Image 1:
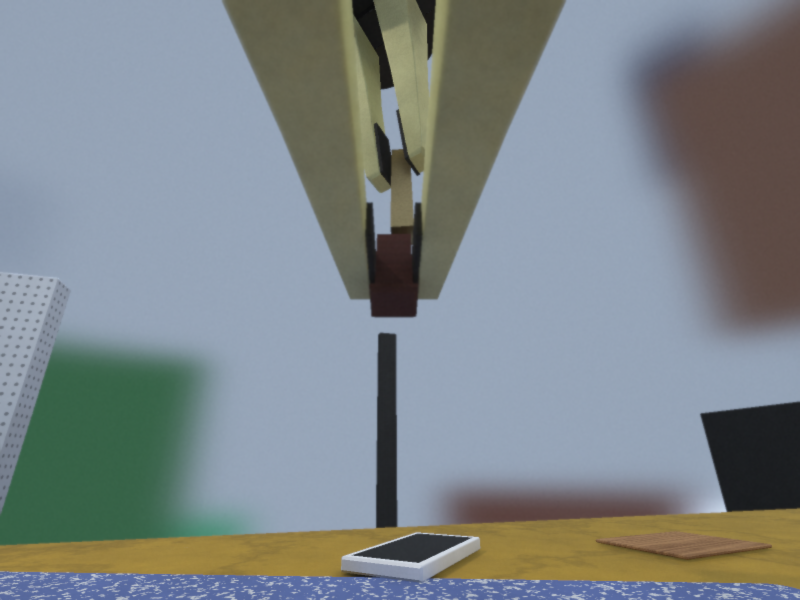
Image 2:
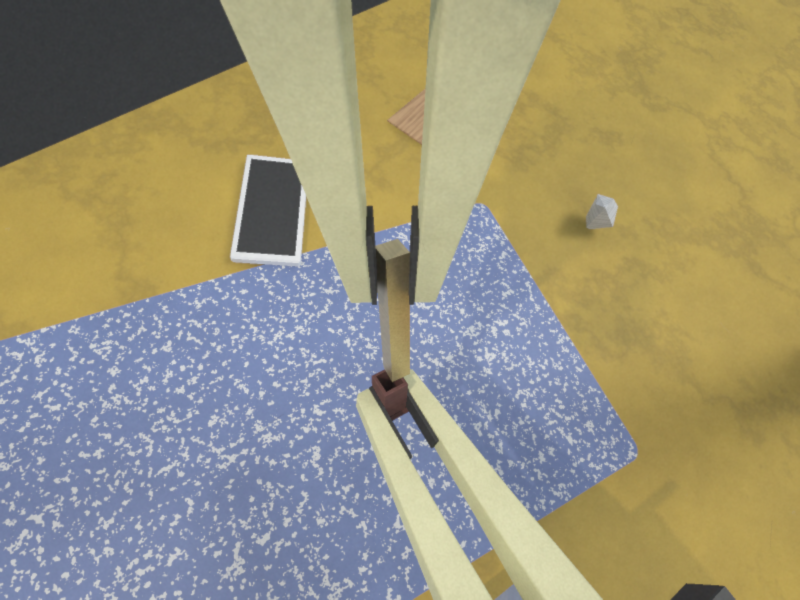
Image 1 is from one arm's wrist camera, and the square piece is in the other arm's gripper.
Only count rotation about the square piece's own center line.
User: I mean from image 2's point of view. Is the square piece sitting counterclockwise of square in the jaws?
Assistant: yes
